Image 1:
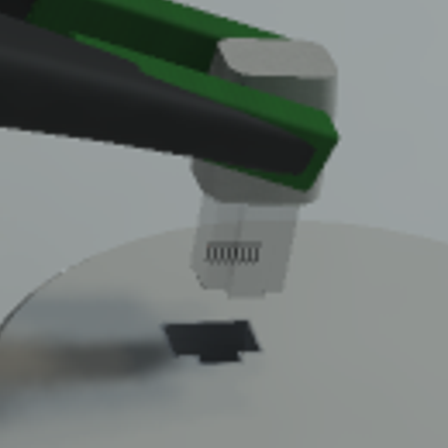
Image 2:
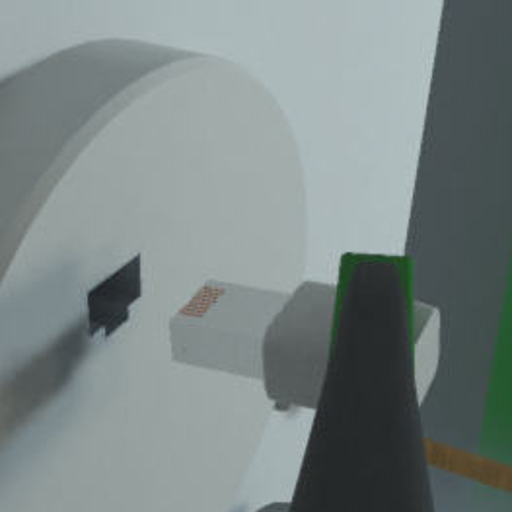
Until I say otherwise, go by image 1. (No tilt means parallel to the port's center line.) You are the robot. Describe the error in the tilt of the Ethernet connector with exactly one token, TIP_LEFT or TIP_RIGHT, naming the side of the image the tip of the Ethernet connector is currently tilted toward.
TIP_LEFT
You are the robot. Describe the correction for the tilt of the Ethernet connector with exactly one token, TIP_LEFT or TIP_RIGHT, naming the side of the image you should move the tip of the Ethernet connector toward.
TIP_RIGHT
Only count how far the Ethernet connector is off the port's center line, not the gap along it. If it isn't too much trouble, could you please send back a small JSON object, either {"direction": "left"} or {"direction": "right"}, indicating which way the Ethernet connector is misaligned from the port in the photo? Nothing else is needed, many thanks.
{"direction": "right"}
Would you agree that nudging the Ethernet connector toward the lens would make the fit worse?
Yes
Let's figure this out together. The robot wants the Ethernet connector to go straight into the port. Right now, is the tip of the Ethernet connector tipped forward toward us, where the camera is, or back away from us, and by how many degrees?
Forward toward us, 5 degrees.
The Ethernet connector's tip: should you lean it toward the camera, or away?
away
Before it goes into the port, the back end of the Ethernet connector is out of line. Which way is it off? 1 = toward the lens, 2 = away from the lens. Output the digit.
2
